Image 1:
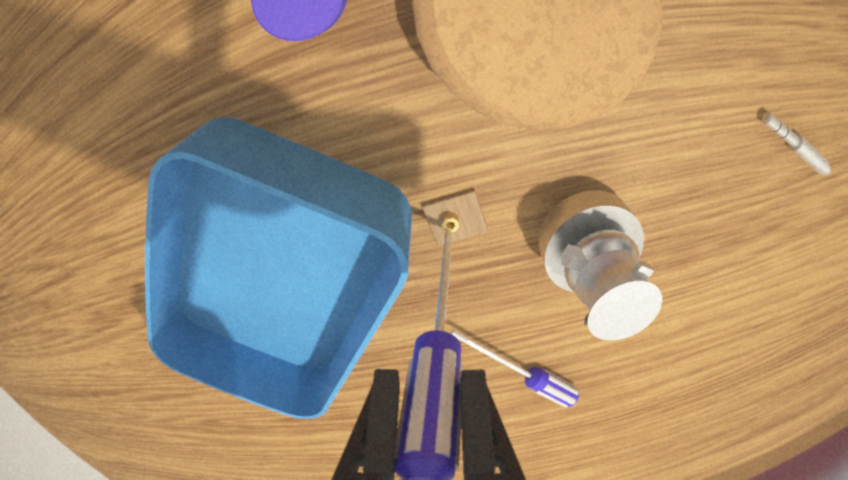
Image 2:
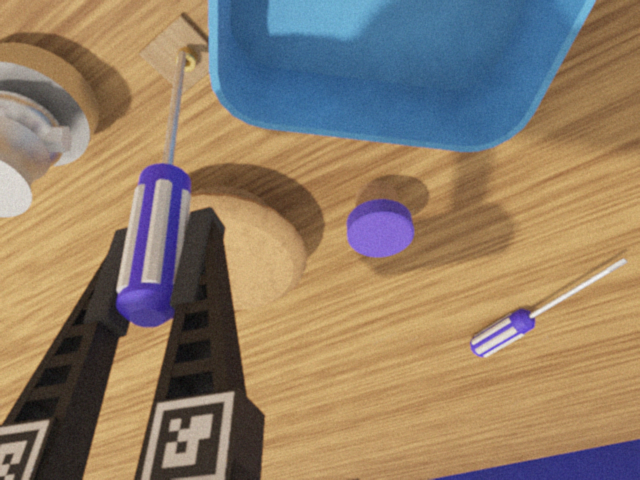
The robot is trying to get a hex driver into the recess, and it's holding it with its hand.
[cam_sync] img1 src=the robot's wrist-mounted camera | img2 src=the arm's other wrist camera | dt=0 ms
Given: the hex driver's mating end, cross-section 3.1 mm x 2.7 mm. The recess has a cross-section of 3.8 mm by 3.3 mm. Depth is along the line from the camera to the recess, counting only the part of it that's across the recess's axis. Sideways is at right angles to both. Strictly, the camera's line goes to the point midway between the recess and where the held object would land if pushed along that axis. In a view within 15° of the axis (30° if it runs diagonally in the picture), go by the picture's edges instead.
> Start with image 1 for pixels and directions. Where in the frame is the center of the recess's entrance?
x=450, y=225
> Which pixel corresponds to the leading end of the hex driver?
x=448, y=233
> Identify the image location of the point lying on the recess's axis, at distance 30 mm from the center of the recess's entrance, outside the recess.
x=453, y=270
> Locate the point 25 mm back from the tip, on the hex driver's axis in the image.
x=445, y=267
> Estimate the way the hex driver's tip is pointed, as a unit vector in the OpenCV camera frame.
[0.10, -0.52, 0.85]
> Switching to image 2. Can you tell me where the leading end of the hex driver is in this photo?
x=182, y=54
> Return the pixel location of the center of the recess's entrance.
x=185, y=63
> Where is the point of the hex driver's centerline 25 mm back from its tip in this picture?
x=176, y=95
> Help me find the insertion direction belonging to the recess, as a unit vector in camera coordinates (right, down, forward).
[0.00, -0.75, 0.66]
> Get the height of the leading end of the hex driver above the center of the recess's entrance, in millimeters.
0.3
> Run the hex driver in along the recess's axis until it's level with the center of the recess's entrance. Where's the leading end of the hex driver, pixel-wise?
x=182, y=53
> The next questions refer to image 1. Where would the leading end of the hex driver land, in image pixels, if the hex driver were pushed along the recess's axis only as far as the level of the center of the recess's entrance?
x=448, y=232
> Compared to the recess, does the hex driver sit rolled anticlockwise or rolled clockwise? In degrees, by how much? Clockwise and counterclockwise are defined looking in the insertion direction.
Can't tell exactly from this view: probably between 9.0° clockwise and 21.0° anticlockwise. I'd look again from closer, or from another side.
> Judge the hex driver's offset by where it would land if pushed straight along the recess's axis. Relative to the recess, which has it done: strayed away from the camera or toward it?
away
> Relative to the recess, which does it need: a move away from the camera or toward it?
toward
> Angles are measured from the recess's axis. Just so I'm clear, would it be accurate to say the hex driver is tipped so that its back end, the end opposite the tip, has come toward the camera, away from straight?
Yes
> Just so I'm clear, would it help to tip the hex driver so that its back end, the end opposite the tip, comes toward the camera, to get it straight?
No
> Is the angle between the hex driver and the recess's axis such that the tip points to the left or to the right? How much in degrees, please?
4.3° right
